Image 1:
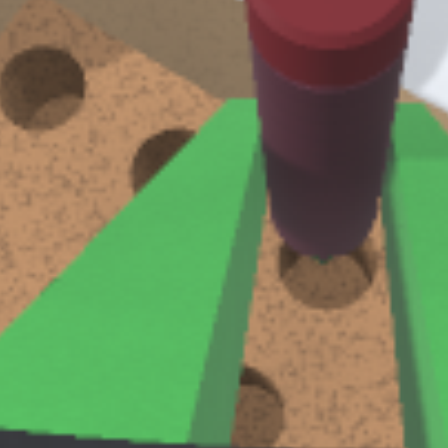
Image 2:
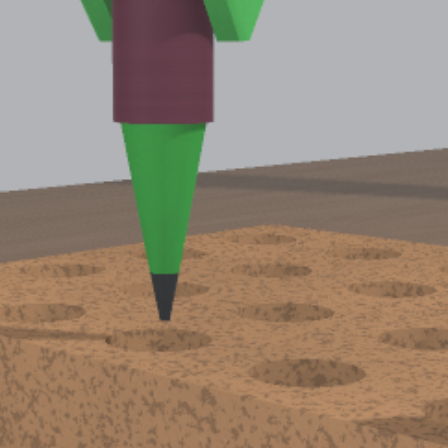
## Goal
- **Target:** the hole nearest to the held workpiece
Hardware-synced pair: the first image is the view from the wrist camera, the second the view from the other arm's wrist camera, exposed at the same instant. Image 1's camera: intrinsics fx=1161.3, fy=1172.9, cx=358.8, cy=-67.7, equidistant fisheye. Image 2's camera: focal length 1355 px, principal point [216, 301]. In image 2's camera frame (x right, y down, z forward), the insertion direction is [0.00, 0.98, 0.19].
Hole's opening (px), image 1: [327, 261]
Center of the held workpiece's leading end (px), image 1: [322, 259]
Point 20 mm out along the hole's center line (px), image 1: [328, 233]
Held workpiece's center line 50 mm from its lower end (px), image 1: [324, 173]
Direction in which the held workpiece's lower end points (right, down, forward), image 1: [-0.04, 0.50, 0.87]
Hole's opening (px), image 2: [158, 339]
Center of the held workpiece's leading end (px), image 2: [164, 320]
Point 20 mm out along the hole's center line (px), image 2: [158, 223]
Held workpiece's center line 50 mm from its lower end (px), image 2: [163, 20]
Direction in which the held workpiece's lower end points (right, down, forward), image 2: [0.00, 0.98, 0.19]
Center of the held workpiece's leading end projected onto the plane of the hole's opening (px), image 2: [164, 339]
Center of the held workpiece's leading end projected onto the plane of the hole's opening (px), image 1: [322, 264]
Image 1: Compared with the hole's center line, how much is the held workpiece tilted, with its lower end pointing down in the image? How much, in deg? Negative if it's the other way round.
0
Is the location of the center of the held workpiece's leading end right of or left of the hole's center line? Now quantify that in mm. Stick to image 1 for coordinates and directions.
Left, 1.0 mm
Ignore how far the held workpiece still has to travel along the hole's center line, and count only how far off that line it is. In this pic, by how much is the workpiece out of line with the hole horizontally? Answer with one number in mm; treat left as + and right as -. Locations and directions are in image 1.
+1.0 mm
